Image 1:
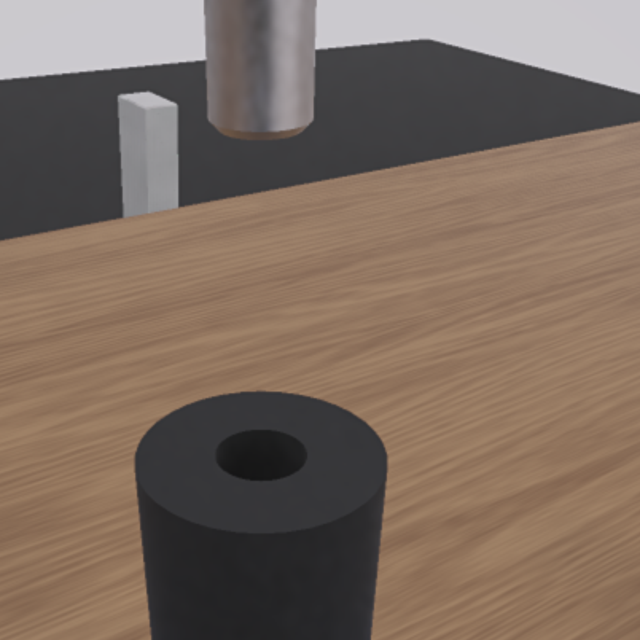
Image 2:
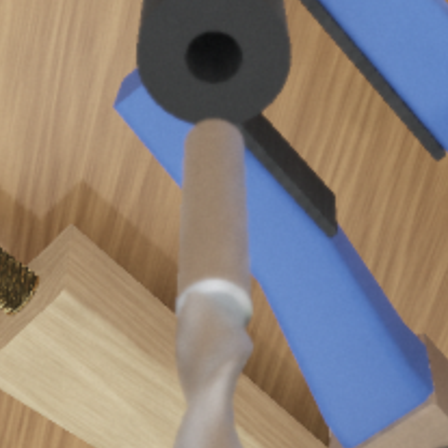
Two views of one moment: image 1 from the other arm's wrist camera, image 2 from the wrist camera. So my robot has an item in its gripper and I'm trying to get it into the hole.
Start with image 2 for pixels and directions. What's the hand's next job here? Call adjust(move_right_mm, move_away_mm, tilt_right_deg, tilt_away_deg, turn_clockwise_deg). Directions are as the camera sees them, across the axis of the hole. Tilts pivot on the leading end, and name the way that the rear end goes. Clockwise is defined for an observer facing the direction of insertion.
adjust(0.1, 0.1, 0, 0, 0)
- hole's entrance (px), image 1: [261, 454]
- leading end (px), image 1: [260, 128]
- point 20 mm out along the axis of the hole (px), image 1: [261, 111]
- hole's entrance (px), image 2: [213, 57]
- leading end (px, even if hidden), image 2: [214, 143]
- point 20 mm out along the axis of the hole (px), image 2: [215, 148]
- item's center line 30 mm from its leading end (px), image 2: [214, 353]
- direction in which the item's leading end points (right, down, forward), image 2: [-0.02, -0.49, 0.87]
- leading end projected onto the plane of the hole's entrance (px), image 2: [213, 57]
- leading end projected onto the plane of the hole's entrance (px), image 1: [260, 453]
